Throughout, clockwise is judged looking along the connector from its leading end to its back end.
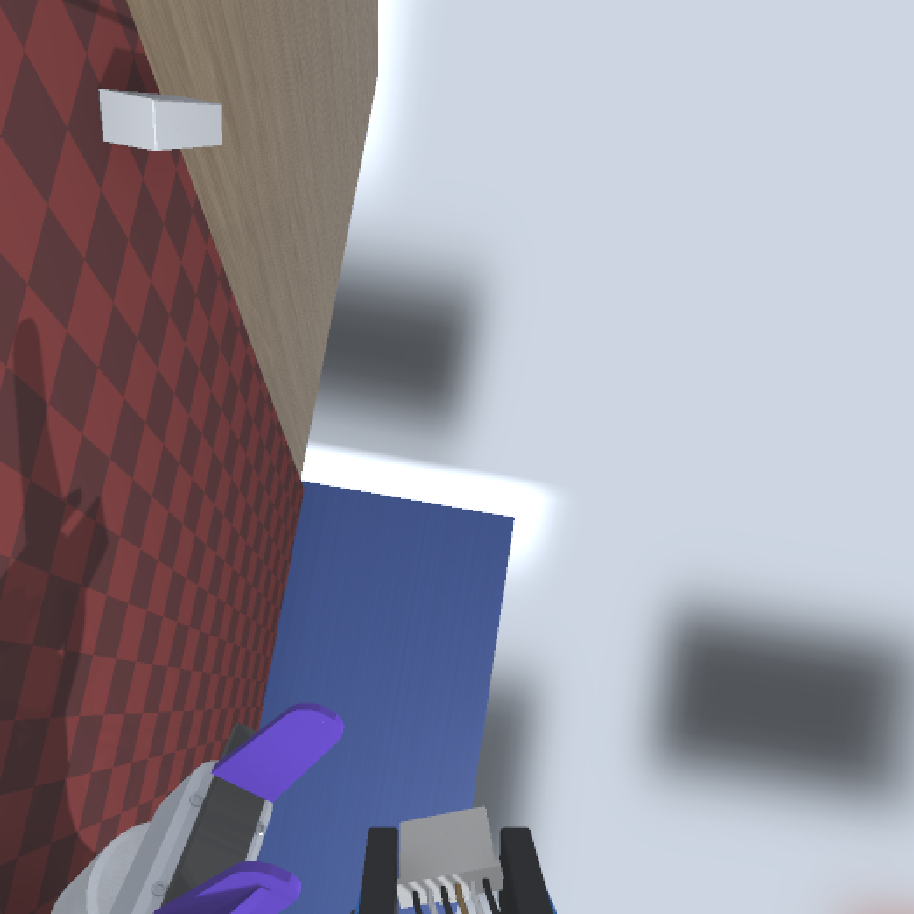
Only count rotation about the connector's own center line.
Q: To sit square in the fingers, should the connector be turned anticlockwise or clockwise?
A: anticlockwise

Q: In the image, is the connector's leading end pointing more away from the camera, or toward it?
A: away
